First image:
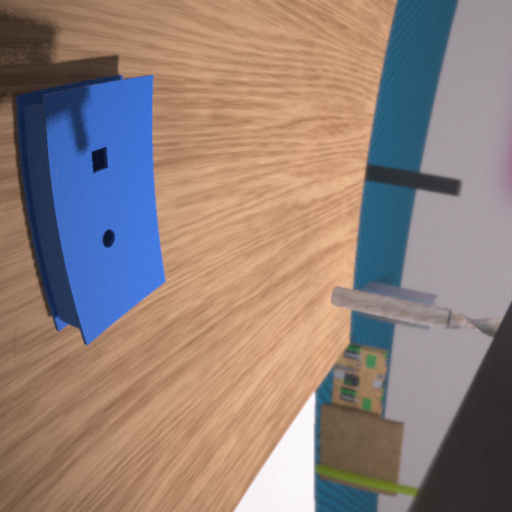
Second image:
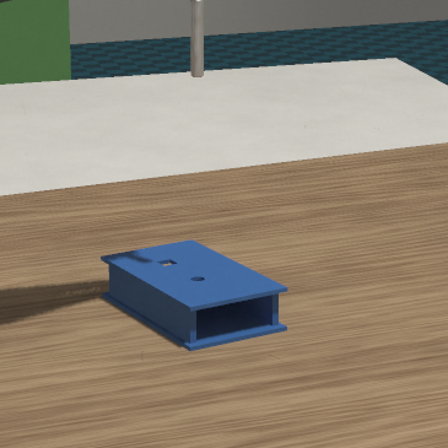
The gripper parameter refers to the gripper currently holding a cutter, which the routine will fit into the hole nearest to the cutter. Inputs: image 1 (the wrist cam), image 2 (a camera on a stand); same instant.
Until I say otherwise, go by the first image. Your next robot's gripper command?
It's lined up and straight, so slide it straight in.
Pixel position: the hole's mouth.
x=108, y=238
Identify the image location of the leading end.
x=333, y=295
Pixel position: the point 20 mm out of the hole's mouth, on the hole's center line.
x=148, y=249
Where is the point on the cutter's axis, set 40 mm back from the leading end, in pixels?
x=486, y=326
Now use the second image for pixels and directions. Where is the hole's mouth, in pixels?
x=197, y=278
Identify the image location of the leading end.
x=197, y=76
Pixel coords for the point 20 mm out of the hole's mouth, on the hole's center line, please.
x=197, y=233
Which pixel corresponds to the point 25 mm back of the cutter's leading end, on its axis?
x=197, y=13
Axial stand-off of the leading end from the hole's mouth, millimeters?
85.4 mm
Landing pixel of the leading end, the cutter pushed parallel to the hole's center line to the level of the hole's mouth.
x=197, y=279
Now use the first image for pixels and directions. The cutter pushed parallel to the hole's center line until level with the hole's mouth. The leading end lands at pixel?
x=108, y=238
